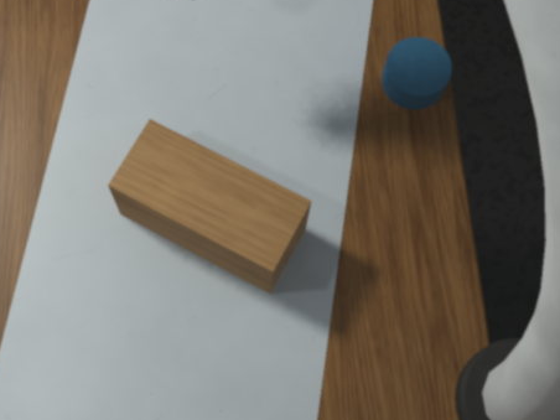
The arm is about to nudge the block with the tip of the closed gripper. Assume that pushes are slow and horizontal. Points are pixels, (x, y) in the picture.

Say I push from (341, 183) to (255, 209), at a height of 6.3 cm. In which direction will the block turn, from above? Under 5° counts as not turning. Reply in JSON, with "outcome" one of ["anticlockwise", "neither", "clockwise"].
{"outcome": "clockwise"}
